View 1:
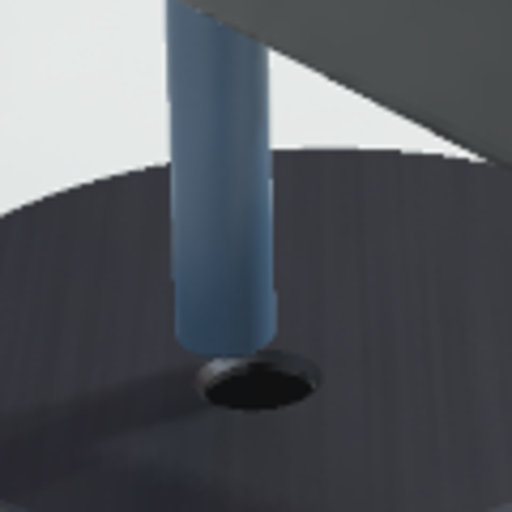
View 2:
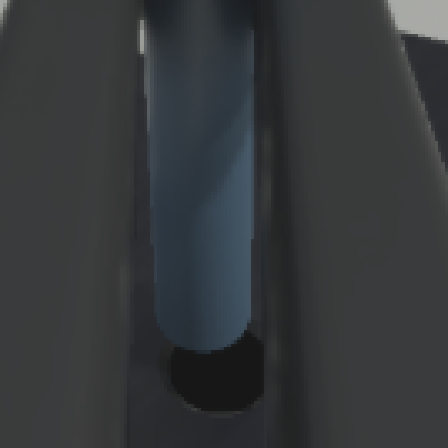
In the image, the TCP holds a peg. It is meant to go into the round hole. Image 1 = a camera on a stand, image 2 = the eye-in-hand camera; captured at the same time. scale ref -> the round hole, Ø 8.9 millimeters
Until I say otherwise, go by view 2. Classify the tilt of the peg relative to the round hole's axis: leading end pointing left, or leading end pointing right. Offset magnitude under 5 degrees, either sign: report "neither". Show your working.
Leading end at [203, 313]
30 mm back along its center line: [199, 77]
If it were straight, that would be at [202, 61]
The difference has a component of 3.1 px left
At about 13.37 px/mm, that's 3.1 / 13.37 = 0.2 mm
Its upper end leans asin(0.2 / 30) = 0° that way
Final answer: neither
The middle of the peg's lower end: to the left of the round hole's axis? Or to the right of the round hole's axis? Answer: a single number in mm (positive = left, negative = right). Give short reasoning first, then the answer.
Leading end at [203, 313], round hole at [220, 362]
Gap along the axis ≈ 3.8 mm
Pushed straight in, it lands at [203, 341]
Its miss has a component of 16.9 px left
Scale that way ≈ 11.71 px/mm
Offset = 16.9 / 11.71 = 1.4 mm
Final answer: 1.4
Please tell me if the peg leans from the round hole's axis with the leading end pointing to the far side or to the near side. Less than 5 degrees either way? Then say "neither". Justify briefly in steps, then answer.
Leading end at [203, 313]
30 mm back along its center line: [199, 77]
If it were straight, that would be at [202, 61]
The difference has a component of 16.0 px to the near side
At about 9.76 px/mm, that's 16.0 / 9.76 = 1.6 mm
Its upper end leans asin(1.6 / 30) = 3° that way, so its leading end points to the far side
Final answer: neither
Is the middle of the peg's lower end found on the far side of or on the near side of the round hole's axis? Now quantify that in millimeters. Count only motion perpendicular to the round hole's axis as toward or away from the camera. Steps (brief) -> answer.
View 2: leading end at [203, 313], round hole at [220, 362]
View 1: leading end at [225, 337], round hole at [258, 379]
Let g be the gap along the axis, d the offset away from view 2's camera, and s the offset to the right in view 2
s ≈ -1.4 mm
In view 2 it looks 3.9 mm out along the axis: 0.59 g + 0.81 d + 0.01 s = 3.9
In view 1 it looks 3.6 mm out along the axis: 0.88 g + 0.35 d + 0.32 s = 3.6
Solving: g = 3.8 mm, d = 2.1 mm
Final answer: Far side, 2.1 mm
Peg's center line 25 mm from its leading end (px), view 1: [217, 60]
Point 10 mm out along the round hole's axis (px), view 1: [252, 270]
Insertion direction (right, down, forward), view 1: [0.01, 0.90, 0.44]
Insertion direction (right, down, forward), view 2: [0.00, 0.79, 0.61]
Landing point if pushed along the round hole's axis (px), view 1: [228, 378]
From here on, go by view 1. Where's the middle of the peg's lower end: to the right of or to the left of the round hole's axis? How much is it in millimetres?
Left, 2.5 mm
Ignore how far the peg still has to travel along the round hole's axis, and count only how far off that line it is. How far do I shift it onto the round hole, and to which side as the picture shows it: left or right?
2.5 mm to the right
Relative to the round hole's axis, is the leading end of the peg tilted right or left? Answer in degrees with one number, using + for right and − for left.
-2
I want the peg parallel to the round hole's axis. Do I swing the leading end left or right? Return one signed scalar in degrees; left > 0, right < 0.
-2
